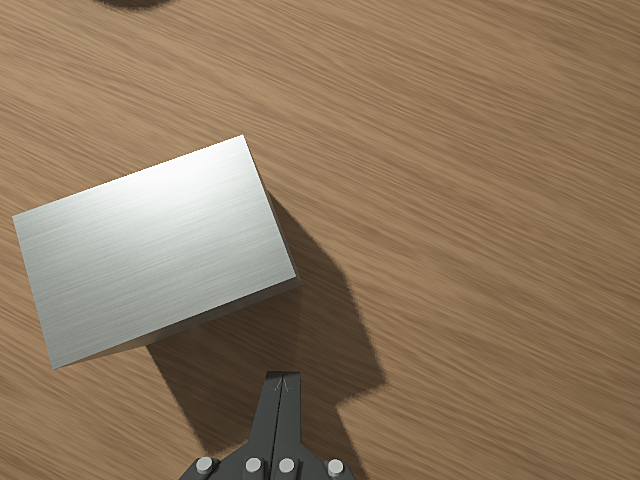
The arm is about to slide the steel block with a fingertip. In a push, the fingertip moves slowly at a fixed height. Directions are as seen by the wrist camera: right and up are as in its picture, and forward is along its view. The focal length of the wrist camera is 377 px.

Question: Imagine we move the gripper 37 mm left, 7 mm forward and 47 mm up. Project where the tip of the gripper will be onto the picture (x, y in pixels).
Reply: [203, 275]

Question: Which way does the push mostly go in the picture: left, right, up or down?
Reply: up

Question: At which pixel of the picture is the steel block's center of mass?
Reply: [186, 257]

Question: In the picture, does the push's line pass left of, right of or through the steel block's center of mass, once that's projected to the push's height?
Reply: Through it

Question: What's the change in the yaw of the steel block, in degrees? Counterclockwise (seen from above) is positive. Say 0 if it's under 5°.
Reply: 0
